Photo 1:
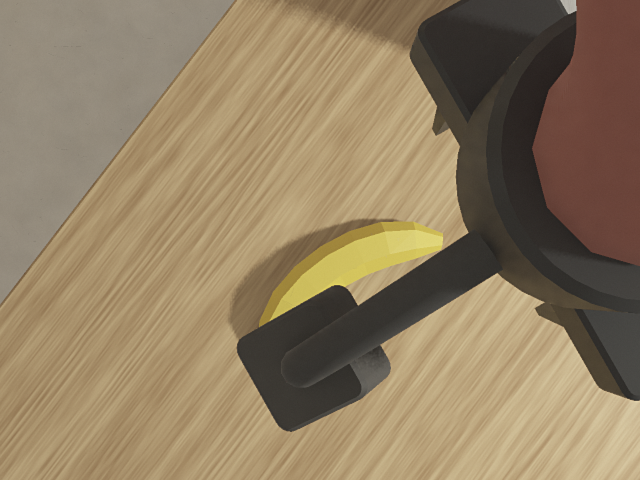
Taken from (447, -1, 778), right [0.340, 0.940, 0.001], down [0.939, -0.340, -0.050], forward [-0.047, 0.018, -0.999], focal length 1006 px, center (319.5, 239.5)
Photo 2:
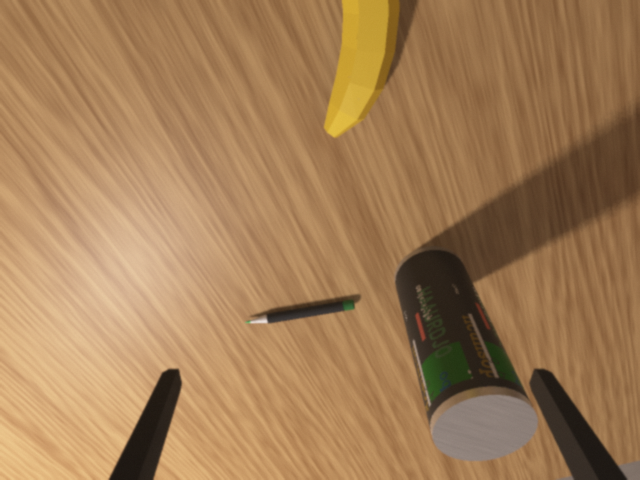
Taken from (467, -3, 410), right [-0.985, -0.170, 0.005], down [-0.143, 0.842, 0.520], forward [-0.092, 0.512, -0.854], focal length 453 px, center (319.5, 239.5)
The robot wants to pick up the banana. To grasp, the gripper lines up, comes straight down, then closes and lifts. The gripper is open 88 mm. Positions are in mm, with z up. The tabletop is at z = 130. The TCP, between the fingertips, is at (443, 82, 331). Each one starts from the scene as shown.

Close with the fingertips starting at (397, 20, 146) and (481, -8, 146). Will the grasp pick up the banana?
No.

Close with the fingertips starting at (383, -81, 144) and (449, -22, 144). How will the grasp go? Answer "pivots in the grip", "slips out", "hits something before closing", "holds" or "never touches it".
hits something before closing
